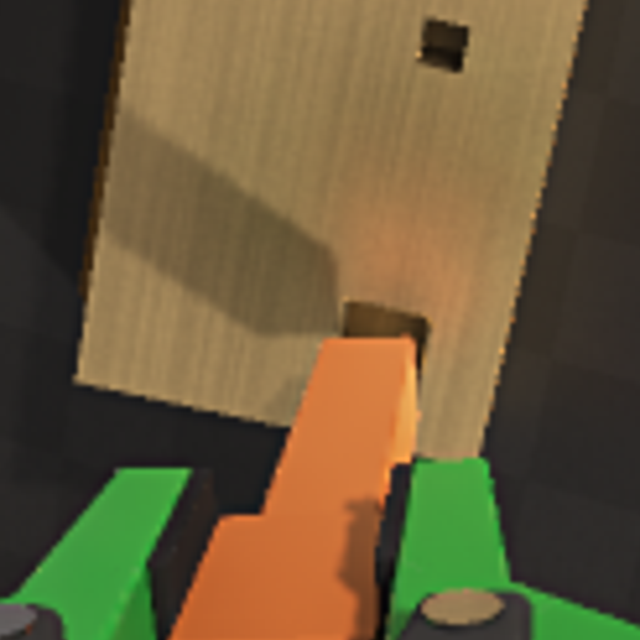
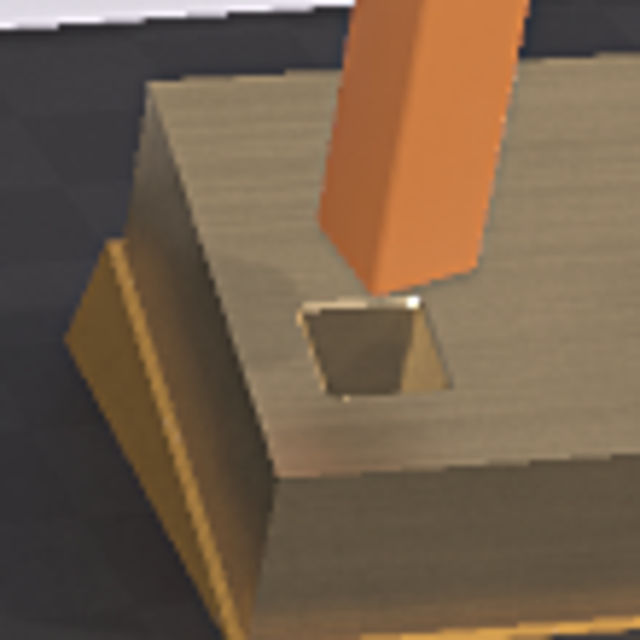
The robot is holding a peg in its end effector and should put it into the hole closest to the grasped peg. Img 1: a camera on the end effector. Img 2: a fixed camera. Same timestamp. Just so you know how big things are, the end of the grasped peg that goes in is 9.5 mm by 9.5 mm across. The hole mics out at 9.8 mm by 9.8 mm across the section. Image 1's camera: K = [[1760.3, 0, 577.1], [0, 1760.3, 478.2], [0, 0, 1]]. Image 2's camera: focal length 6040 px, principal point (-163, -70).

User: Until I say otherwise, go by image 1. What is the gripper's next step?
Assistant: Roll the peg 15° clockwise, as seen from its rear end. Then guide it straight in.
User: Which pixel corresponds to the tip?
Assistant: (370, 380)
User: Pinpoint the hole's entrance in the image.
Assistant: (378, 351)
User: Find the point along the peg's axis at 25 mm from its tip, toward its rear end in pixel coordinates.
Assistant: (348, 464)
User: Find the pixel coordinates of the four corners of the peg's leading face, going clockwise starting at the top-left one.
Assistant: (322, 338), (413, 335), (418, 421), (328, 424)
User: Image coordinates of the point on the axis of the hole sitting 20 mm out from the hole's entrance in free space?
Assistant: (363, 407)
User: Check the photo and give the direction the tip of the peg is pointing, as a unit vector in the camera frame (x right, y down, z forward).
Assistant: [-0.03, -0.36, 0.93]
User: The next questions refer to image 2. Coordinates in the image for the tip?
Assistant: (395, 245)
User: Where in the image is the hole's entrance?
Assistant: (375, 346)
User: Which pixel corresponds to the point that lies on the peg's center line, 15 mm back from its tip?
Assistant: (421, 102)
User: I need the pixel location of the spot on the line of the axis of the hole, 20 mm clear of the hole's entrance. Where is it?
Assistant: (413, 159)
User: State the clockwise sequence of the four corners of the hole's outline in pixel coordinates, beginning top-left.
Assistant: (300, 307), (419, 299), (450, 386), (330, 394)
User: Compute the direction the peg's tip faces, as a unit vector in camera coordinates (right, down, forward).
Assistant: [-0.07, 0.76, 0.65]
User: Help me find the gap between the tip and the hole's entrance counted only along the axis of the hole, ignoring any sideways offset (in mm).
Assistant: 11
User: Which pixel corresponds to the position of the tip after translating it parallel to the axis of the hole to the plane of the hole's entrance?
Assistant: (375, 346)
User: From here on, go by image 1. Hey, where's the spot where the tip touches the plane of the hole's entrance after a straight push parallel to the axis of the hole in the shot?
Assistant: (378, 351)
